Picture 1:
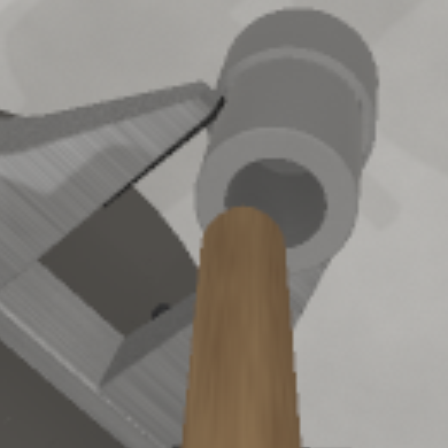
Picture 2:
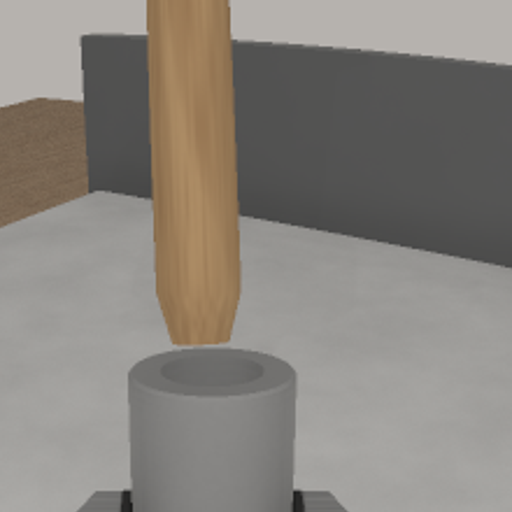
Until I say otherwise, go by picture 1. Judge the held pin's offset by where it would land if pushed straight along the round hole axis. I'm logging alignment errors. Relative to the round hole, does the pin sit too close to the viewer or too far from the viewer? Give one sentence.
It sits too far from the viewer.
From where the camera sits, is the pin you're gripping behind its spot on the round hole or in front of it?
Behind
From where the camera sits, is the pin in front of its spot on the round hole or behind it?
behind
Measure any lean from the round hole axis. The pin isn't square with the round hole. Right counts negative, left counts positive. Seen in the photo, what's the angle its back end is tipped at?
-4.3°
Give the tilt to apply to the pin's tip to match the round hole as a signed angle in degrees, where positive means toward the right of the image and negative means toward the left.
+4.3°
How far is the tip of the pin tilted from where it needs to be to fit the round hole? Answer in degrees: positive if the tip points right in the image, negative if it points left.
-4.3°
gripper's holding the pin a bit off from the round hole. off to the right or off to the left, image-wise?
to the left
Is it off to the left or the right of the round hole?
left
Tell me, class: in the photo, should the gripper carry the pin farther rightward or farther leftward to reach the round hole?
It should carry it farther rightward.
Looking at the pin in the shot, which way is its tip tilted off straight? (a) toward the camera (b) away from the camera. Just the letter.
b
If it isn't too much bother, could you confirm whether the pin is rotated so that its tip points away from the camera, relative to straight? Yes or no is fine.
Yes
